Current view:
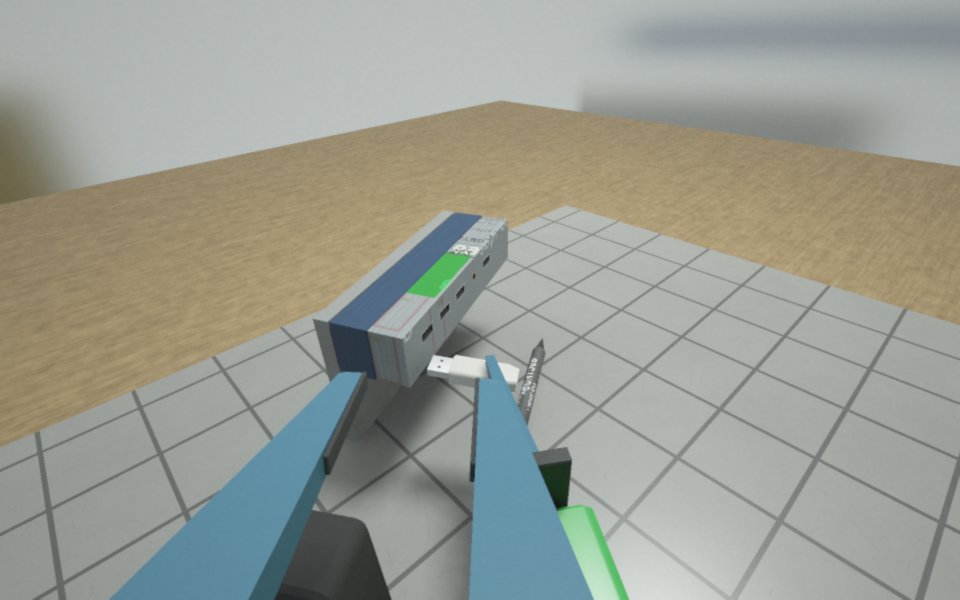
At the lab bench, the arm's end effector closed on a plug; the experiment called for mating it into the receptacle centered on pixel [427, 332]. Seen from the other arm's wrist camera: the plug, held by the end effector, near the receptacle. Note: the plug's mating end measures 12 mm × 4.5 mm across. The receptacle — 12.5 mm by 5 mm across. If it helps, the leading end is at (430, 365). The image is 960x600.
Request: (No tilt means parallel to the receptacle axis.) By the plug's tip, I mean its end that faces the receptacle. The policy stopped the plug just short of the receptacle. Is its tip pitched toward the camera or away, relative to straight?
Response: Its tip is pitched toward the camera.

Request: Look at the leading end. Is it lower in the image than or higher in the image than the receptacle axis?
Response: Lower

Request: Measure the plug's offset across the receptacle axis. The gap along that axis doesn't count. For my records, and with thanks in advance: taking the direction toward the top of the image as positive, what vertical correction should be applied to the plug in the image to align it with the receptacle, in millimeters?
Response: +16.8 mm
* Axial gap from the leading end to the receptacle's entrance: 6.5 mm

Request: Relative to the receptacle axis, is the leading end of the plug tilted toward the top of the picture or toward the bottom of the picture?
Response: Down

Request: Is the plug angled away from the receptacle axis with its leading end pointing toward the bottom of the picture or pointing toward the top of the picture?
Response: Down
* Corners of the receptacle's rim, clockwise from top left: (432, 322), (432, 330), (422, 342), (421, 335)
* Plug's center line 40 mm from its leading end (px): (503, 377)
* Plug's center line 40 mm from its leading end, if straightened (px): (499, 381)
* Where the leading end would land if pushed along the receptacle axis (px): (419, 362)
